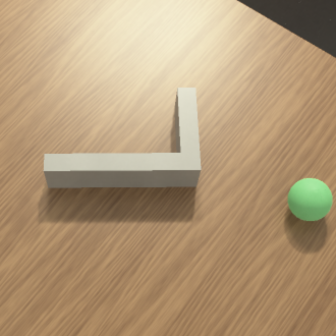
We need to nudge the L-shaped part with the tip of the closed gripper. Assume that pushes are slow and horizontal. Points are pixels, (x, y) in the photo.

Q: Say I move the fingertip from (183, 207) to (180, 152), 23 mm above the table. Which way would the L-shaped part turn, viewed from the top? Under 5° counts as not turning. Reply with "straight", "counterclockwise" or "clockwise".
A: counterclockwise
